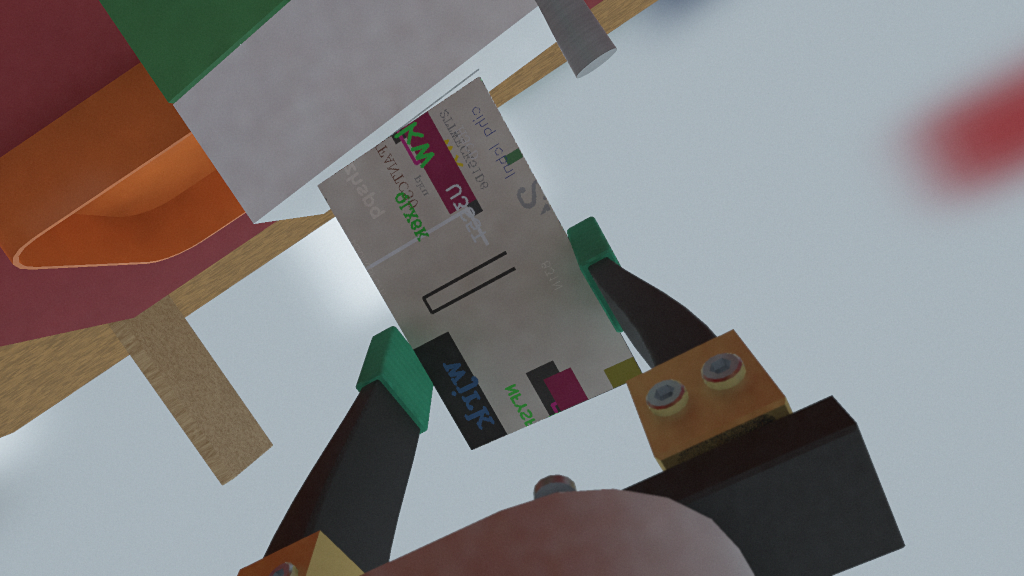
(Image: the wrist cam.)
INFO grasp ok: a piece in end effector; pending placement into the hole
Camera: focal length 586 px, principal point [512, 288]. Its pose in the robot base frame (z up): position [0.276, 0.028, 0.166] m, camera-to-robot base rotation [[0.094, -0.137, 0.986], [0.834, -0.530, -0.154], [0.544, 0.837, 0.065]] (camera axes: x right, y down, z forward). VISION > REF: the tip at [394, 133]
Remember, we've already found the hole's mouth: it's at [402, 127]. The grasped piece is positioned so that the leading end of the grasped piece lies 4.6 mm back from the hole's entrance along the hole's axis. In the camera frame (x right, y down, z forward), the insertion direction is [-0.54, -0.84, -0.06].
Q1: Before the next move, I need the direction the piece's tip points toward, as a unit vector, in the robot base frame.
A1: [-0.01, 0.07, -1.00]
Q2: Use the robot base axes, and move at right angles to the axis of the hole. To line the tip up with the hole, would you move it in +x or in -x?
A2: +x
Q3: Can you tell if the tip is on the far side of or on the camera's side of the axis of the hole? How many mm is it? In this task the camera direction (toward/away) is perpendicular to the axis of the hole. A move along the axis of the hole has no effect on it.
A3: 16 mm to the camera's side
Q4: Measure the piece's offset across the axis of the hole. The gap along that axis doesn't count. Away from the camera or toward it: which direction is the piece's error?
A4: Toward the camera.
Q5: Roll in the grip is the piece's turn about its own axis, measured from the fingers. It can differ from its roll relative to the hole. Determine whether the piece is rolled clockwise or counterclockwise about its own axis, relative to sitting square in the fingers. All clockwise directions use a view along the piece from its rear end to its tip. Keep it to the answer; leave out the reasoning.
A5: counterclockwise
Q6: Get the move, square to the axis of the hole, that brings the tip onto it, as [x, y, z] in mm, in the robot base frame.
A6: [16.7, 0.0, 0.0]
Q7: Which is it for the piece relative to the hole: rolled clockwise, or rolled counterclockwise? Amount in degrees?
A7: 4° counterclockwise
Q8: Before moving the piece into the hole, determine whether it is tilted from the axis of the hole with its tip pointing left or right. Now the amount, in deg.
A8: 4° right
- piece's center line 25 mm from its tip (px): [442, 218]
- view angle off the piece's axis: 77°
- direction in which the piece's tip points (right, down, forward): [-0.49, -0.87, -0.08]
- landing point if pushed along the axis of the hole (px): [384, 118]
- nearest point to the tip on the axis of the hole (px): [411, 140]
